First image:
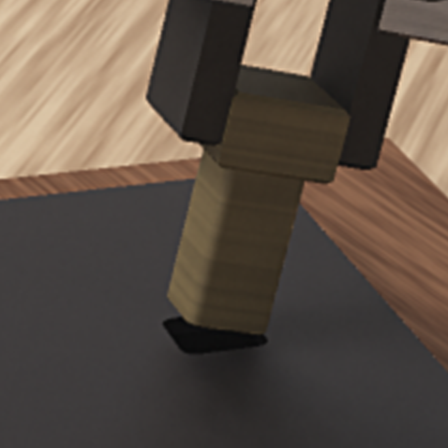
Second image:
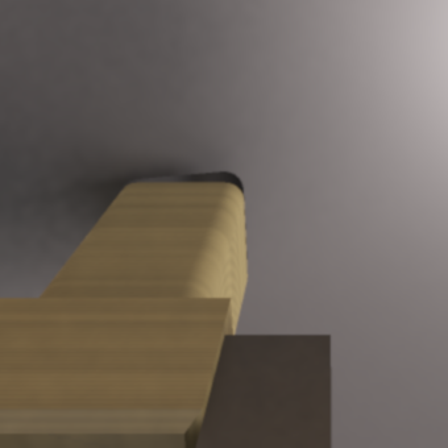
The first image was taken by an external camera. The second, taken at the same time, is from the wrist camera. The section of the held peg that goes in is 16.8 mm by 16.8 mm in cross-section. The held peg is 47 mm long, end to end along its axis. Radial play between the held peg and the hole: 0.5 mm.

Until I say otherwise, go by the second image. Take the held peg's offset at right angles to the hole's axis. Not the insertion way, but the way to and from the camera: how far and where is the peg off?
1 mm too close to the camera
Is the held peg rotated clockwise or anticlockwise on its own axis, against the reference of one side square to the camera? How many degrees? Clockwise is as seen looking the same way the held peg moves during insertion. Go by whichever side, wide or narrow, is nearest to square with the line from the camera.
26° anticlockwise
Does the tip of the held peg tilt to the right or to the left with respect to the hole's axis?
Right
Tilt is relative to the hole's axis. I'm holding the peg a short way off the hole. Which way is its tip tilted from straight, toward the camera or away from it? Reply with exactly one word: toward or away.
toward
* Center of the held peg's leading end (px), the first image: (216, 315)
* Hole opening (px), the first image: (214, 332)
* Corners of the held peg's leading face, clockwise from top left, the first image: (163, 294), (242, 305), (269, 336), (188, 326)
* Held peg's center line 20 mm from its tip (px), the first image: (240, 218)
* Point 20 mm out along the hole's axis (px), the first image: (214, 237)
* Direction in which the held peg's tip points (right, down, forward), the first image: [-0.27, 0.90, 0.34]
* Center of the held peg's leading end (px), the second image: (185, 237)
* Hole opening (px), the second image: (184, 232)
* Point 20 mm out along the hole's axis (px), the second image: (193, 303)
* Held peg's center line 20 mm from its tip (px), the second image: (146, 323)
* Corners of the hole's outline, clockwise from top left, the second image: (114, 181), (242, 169), (248, 279), (126, 296)
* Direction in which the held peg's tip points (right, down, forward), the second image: [0.00, -0.31, 0.95]
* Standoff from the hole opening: 4 mm
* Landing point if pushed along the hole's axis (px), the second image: (184, 226)
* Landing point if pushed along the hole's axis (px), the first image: (216, 334)
